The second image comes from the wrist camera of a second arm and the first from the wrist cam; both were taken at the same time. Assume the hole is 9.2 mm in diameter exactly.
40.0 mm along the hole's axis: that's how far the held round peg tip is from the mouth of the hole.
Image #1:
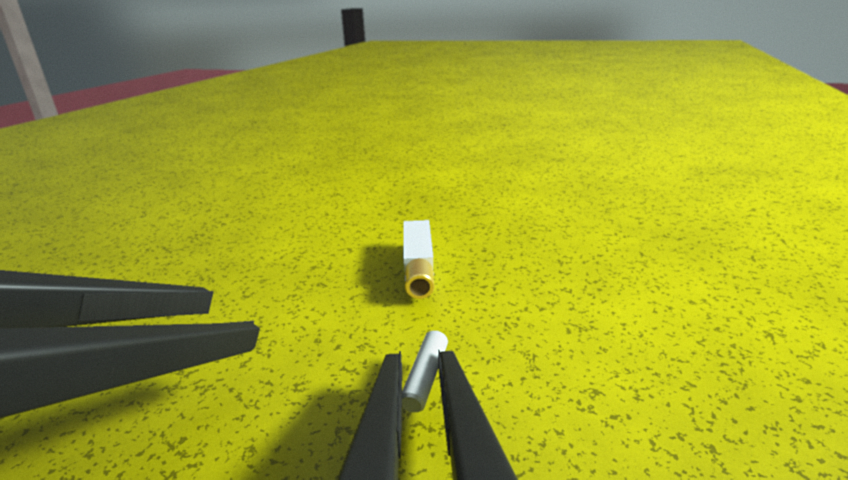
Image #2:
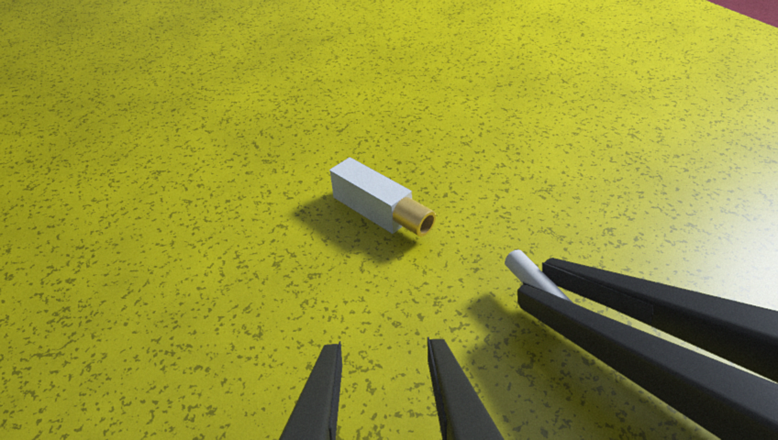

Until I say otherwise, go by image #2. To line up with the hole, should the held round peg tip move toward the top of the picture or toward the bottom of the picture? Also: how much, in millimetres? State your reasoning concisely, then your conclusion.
Leading end at [511, 256], hole at [427, 224]
Gap along the axis ≈ 40.0 mm
Pushed straight in, it lands at [434, 213]
Its miss has a component of 12.9 px toward the top of the picture
Scale that way ≈ 2.28 px/mm
Offset = 12.9 / 2.28 = 5.7 mm
Answer: 5.7 mm down
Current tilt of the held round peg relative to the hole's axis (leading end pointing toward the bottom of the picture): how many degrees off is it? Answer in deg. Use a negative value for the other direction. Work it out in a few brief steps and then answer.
Leading end at [511, 256]
10 mm back along its center line: [527, 273]
If it were straight, that would be at [533, 268]
The difference has a component of 6.5 px toward the bottom of the picture
At about 2.57 px/mm, that's 6.5 / 2.57 = 2.5 mm
Its tail end leans asin(2.5 / 10) = 14° that way, so its leading end points toward the top of the picture
Answer: -14
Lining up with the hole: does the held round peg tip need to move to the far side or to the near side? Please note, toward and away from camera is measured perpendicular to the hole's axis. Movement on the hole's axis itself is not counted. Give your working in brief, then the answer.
Image #2: leading end at [511, 256], hole at [427, 224]
Image #1: leading end at [436, 338], hole at [419, 287]
Let g be the gap along the axis, d the offset away from image #2's camera, and s the offset downward in image #2
s ≈ -5.6 mm
In image #2 it looks 35.7 mm out along the axis: 0.88 g + 0.47 d + 0.01 s = 35.7
In image #1 it looks 5.1 mm across the axis (right is positive): 0.64 d - 0.77 s = 5.1
Solving: g = 40.0 mm, d = 1.2 mm
Answer: near side
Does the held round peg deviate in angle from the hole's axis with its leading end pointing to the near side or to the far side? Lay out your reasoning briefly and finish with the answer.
Leading end at [511, 256]
10 mm back along its center line: [527, 273]
If it were straight, that would be at [533, 268]
The difference has a component of 1.3 px to the near side
At about 0.77 px/mm, that's 1.3 / 0.77 = 1.7 mm
Its tail end leans asin(1.7 / 10) = 10° that way, so its leading end points to the far side
Answer: far side
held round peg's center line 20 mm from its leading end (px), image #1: [421, 376]
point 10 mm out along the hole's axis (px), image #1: [420, 299]
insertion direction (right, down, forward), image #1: [-0.04, -0.45, 0.89]
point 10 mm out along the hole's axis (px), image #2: [444, 234]
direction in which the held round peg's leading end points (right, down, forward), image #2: [-0.48, -0.60, 0.64]
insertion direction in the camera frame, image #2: [-0.73, -0.44, 0.53]
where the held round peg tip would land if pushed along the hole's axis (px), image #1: [431, 281]
